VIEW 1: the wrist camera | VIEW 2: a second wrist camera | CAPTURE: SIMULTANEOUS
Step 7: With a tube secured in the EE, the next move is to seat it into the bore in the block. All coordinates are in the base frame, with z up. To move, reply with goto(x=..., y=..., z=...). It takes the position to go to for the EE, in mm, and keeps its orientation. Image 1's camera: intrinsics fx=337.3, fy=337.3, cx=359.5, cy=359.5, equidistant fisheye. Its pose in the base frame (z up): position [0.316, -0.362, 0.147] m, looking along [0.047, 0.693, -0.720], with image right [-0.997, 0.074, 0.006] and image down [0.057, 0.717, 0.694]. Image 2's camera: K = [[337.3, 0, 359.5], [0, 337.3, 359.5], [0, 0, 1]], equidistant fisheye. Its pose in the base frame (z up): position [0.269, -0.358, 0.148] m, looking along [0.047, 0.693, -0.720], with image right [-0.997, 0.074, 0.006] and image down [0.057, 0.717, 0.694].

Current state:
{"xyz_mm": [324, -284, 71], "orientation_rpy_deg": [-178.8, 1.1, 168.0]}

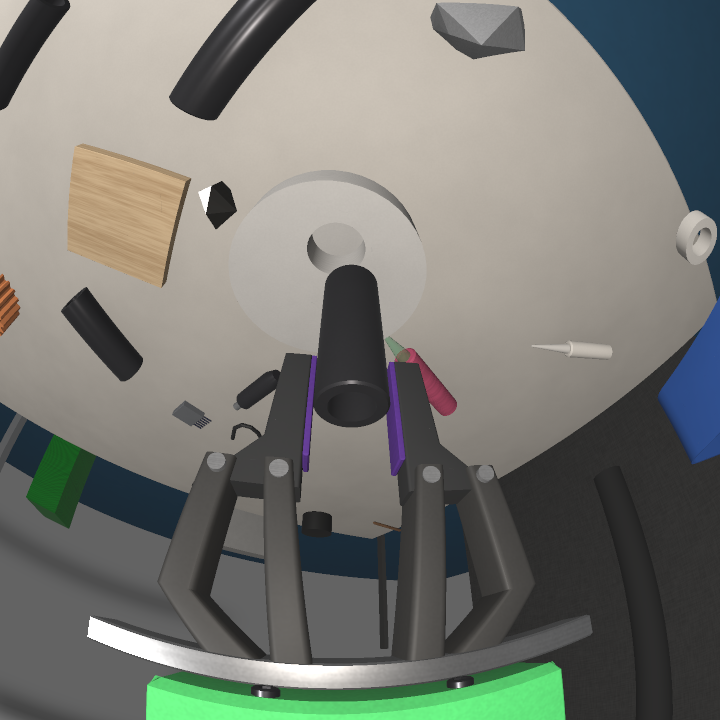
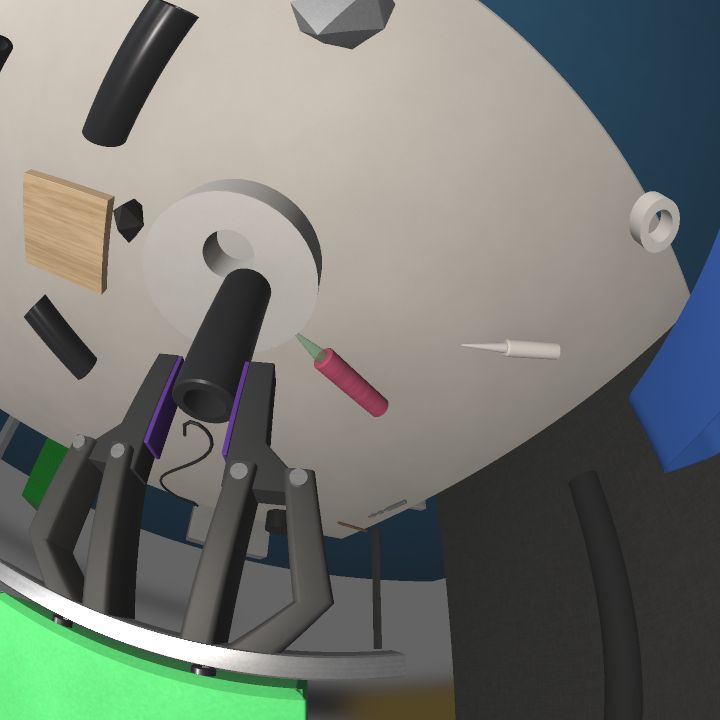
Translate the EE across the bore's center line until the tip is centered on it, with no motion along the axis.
goto(x=329, y=-302, z=71)
